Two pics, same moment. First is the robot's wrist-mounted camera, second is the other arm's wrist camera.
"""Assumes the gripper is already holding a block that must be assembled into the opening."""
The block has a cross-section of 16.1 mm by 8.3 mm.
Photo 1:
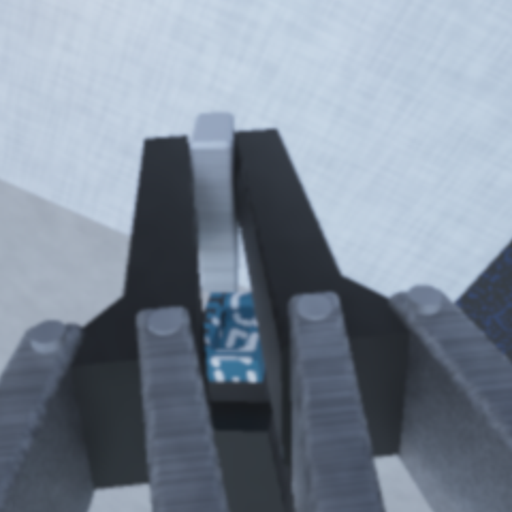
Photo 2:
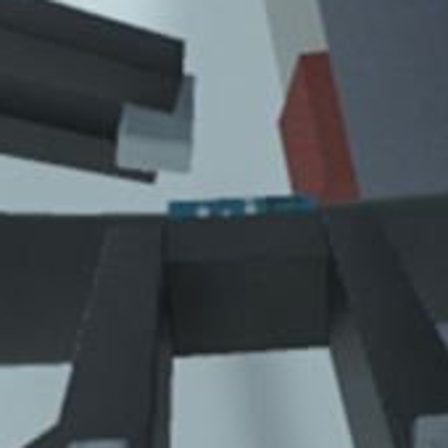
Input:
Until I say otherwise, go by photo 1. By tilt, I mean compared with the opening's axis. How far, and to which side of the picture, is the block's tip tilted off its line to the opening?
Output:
8° to the left

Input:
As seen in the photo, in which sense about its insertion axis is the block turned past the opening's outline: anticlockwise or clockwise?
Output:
anticlockwise

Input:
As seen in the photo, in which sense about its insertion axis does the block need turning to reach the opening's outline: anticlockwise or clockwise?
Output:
clockwise

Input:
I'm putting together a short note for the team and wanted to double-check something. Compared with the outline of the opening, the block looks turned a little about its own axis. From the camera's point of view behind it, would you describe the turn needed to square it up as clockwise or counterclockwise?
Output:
Clockwise

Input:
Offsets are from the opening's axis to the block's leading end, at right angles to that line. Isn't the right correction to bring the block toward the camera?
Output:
No

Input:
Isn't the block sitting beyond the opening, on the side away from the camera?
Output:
No

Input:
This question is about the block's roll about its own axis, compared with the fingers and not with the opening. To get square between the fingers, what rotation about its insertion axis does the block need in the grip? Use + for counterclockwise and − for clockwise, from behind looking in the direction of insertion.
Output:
8°
